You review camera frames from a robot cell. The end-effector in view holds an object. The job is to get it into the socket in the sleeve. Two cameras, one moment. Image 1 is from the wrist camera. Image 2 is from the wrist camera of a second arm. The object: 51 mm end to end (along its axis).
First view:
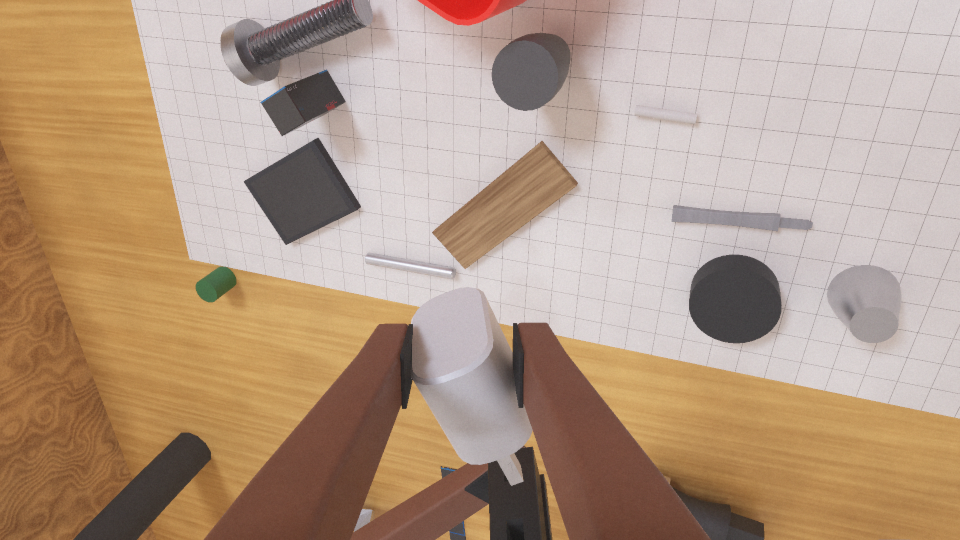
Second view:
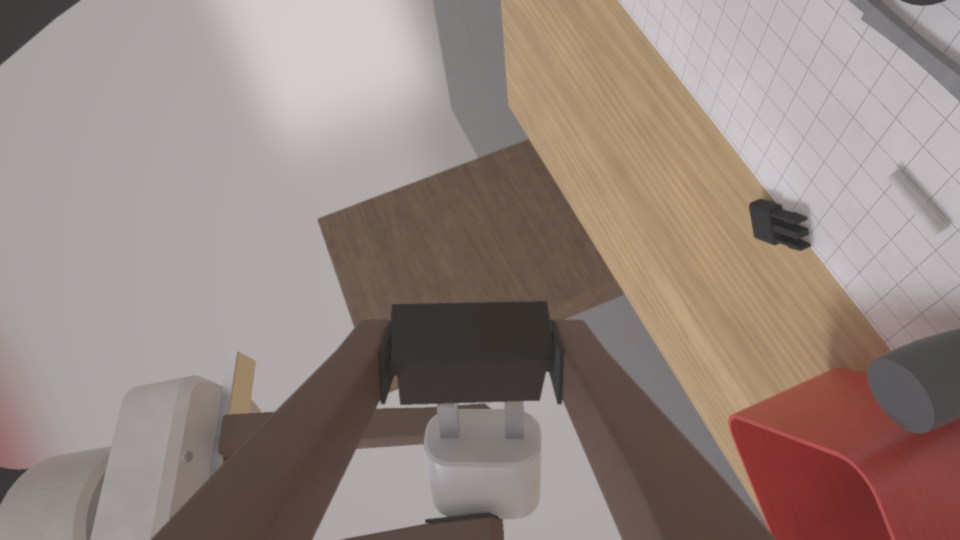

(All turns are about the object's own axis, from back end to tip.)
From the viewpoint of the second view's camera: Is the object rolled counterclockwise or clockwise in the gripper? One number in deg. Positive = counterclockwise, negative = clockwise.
-4

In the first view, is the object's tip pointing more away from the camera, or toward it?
away
